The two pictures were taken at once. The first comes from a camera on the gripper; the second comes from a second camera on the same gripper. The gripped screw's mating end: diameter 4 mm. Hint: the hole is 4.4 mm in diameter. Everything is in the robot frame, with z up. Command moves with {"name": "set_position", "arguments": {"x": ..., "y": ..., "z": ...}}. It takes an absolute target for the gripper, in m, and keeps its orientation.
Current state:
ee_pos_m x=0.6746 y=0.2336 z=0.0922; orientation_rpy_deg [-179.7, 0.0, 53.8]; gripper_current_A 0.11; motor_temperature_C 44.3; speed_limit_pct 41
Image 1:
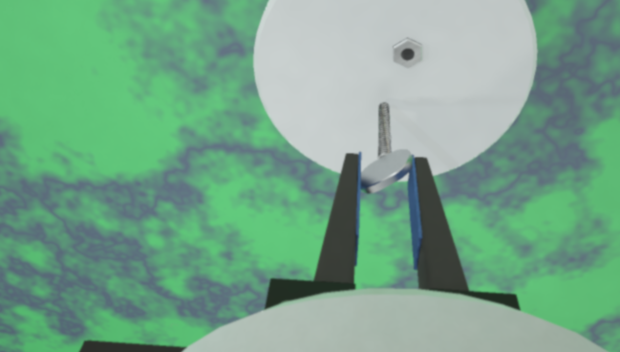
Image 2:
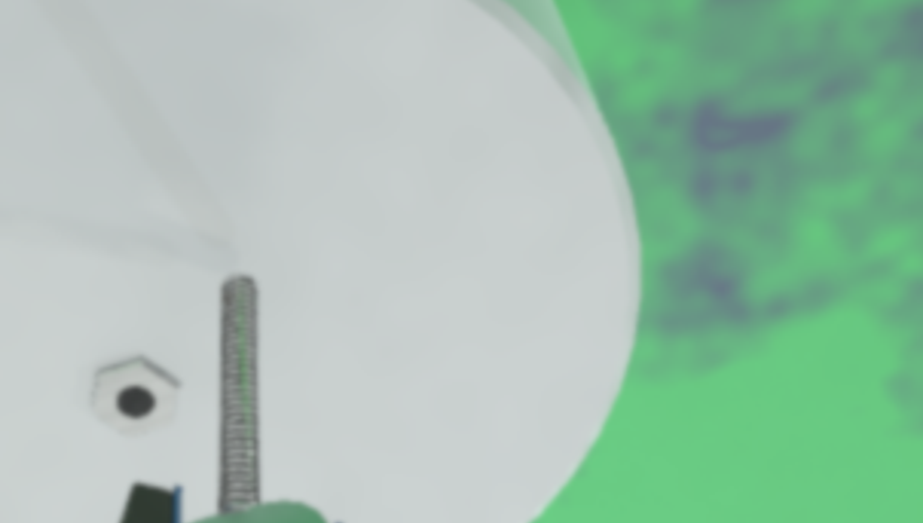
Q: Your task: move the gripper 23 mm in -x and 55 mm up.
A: {"name": "set_position", "arguments": {"x": 0.6516, "y": 0.2336, "z": 0.1472}}
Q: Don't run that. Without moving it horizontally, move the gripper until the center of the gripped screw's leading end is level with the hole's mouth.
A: {"name": "set_position", "arguments": {"x": 0.6746, "y": 0.2336, "z": 0.0896}}
